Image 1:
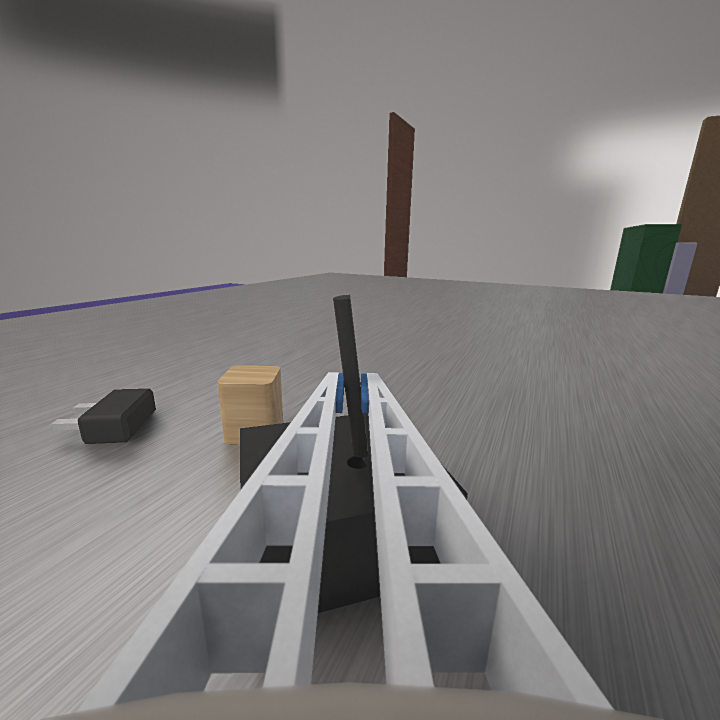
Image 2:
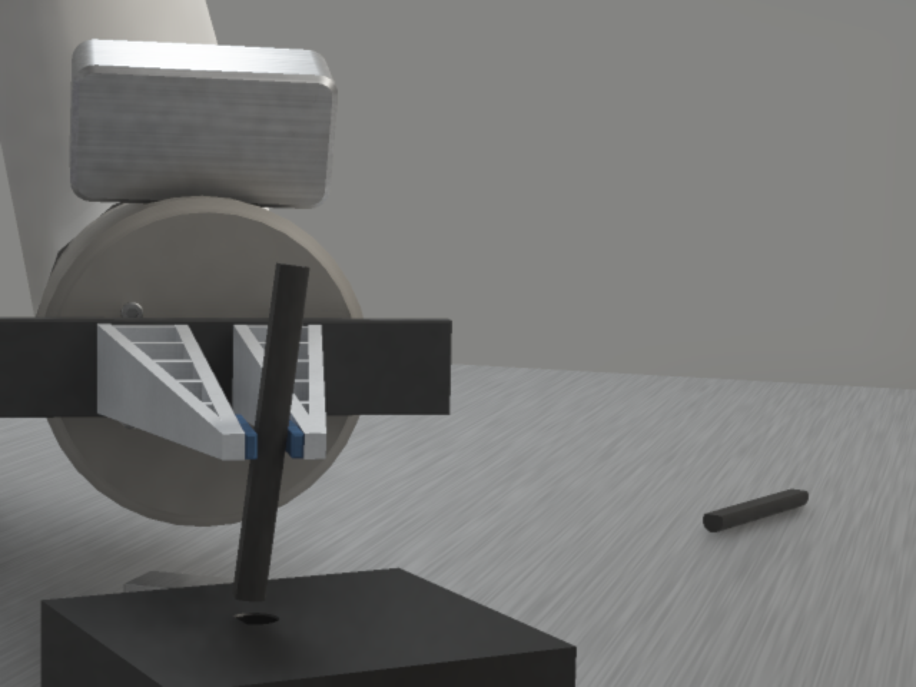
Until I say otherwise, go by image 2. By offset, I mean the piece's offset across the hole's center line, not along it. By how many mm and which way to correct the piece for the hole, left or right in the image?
1.7 mm right
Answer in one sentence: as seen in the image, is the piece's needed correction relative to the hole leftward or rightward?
Its needed correction is rightward.
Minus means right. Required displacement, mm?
-1.7 mm
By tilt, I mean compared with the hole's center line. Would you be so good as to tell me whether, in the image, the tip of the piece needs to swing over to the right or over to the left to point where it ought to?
It needs to swing 7° over to the right.
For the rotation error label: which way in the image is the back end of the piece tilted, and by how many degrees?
Right, 7°
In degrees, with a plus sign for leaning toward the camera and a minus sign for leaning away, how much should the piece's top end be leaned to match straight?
+3°
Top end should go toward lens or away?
toward
